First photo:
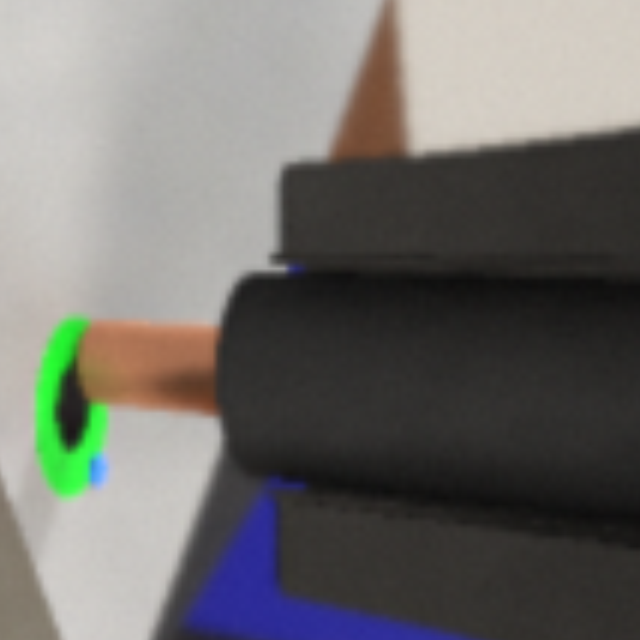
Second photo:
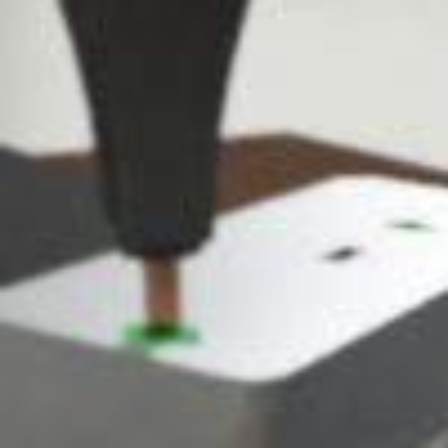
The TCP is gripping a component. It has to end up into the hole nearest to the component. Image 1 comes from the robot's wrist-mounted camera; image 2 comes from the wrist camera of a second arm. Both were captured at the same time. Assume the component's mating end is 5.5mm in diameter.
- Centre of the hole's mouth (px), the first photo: [72, 406]
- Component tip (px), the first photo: [87, 361]
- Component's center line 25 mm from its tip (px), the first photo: [521, 392]
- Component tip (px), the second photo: [163, 324]
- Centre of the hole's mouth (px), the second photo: [160, 333]
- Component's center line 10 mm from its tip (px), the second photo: [160, 257]
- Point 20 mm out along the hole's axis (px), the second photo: [167, 195]
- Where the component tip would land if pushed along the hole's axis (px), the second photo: [163, 327]
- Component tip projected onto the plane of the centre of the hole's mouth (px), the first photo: [82, 360]
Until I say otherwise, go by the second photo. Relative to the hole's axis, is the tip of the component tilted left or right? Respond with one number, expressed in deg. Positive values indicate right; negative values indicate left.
5
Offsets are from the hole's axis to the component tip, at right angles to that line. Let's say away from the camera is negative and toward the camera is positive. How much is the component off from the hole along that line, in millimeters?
-3.1 mm
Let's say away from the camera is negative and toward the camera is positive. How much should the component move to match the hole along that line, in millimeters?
+3.1 mm
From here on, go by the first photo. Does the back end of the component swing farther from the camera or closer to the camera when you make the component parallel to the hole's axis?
Farther
